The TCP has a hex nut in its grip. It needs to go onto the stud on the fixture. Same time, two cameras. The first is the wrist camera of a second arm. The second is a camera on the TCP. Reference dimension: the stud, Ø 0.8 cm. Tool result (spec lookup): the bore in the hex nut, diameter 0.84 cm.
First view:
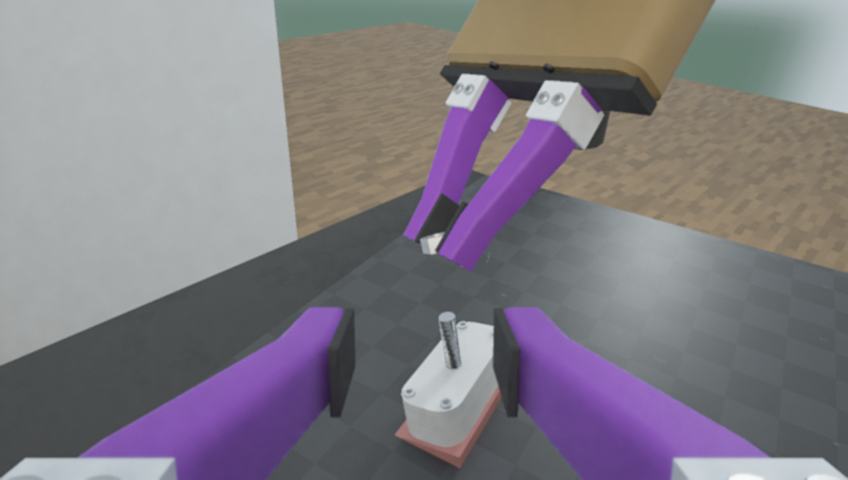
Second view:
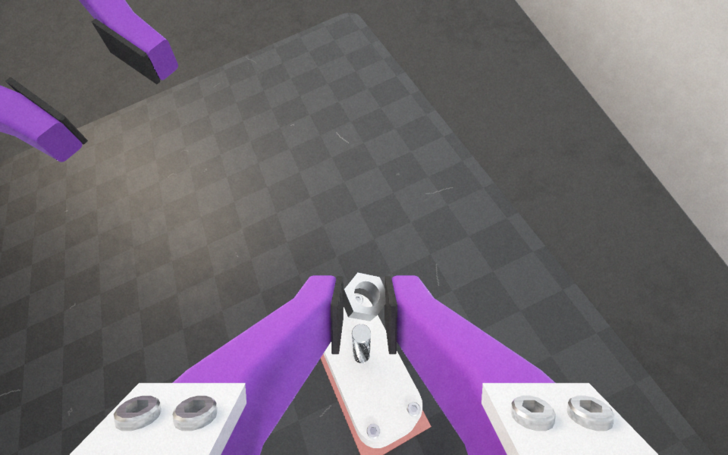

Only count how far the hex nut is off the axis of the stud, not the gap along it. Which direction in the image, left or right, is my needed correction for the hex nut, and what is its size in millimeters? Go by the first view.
Left, 1.2 mm
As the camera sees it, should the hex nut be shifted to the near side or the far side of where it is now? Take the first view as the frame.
the near side
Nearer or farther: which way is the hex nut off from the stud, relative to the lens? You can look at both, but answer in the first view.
Farther
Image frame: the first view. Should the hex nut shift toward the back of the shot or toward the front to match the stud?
Toward the front
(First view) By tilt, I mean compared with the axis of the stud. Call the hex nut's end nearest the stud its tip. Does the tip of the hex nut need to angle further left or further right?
Further left
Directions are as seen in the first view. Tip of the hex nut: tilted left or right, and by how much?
Right by 4°
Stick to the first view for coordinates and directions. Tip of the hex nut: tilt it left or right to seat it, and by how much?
Left by 4°
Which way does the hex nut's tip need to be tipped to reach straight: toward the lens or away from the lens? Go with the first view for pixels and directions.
Away from the lens, by 18°.
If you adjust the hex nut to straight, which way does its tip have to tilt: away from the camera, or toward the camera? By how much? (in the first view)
Away from the camera, 18 degrees
